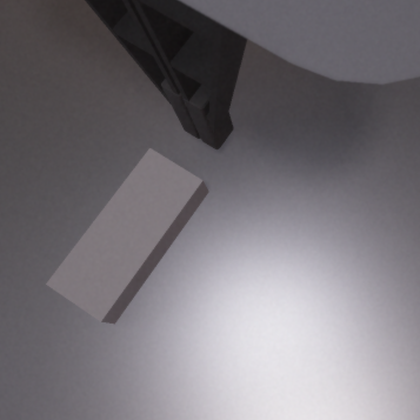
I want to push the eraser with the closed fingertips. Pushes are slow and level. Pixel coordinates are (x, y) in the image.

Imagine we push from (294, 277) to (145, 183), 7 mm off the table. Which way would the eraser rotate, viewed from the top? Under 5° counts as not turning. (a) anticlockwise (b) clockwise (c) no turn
a
